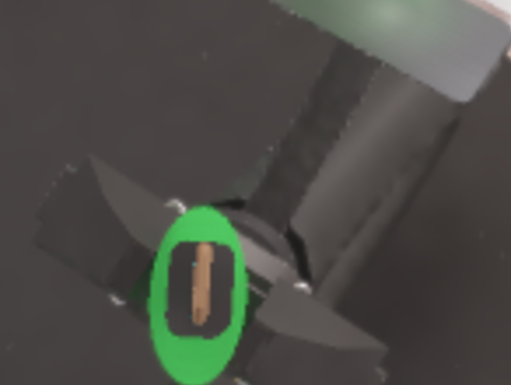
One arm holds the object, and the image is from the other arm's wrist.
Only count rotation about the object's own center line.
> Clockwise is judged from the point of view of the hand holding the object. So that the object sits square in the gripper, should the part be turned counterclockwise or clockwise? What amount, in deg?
counterclockwise, 29 degrees

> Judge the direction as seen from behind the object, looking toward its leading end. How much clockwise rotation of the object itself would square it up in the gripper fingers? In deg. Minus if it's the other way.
-29
